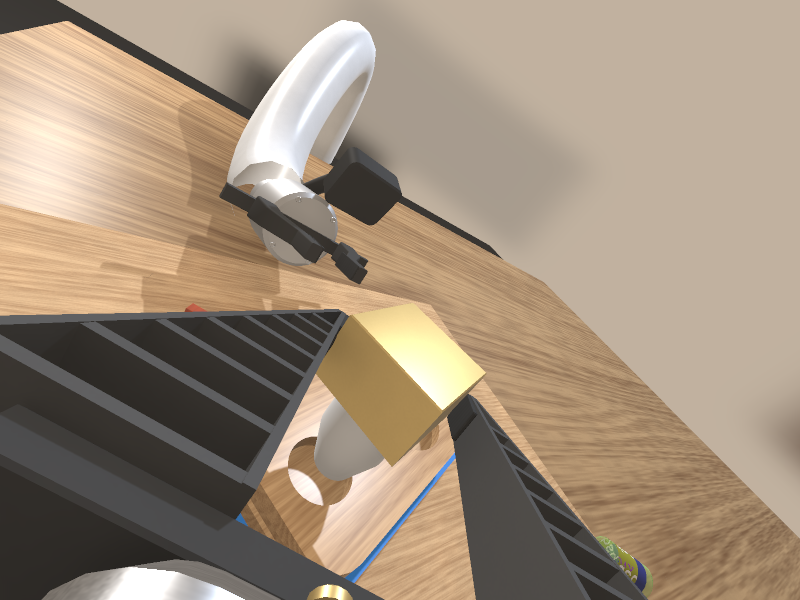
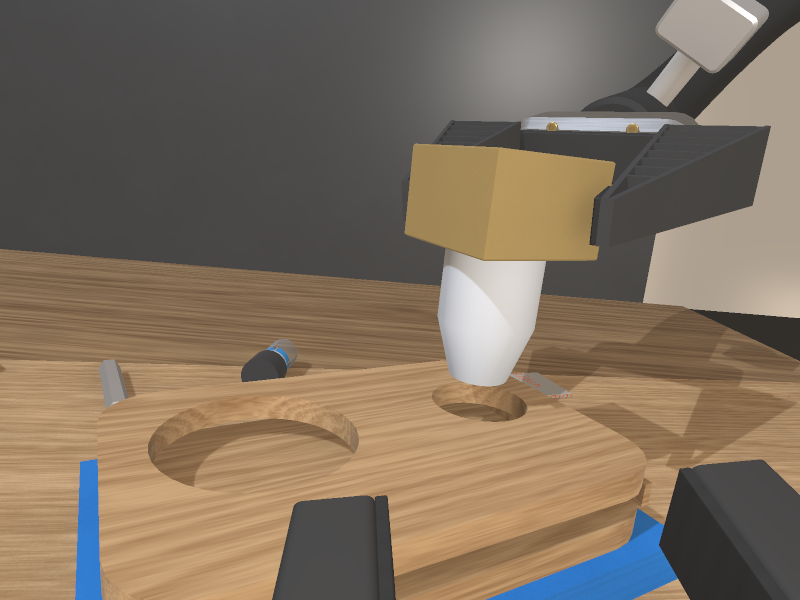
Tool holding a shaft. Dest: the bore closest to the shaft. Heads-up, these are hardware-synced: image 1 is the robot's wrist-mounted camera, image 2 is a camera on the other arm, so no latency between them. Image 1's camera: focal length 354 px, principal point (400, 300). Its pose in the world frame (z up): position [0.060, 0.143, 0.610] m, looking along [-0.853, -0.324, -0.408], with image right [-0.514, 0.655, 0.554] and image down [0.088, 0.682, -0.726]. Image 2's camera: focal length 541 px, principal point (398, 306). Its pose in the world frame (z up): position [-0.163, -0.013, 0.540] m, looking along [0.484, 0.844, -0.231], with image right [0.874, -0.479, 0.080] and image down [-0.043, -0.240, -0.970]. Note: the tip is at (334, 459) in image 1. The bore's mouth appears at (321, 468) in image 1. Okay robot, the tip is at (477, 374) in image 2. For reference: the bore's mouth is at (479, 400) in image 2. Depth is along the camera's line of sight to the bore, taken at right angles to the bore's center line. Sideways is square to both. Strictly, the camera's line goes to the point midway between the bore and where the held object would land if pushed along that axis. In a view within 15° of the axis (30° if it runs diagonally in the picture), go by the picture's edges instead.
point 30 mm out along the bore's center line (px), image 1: (354, 430)
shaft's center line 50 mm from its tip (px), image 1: (393, 385)
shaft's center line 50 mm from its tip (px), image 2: (499, 225)
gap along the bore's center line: 9.1 mm
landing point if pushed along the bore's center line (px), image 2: (474, 399)
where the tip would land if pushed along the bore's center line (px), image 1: (324, 470)
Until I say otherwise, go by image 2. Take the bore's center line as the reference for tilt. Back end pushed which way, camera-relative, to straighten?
Away from the camera.
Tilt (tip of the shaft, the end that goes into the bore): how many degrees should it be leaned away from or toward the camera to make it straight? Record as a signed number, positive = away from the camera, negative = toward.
-2°
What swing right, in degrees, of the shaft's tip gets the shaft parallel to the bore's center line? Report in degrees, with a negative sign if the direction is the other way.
1
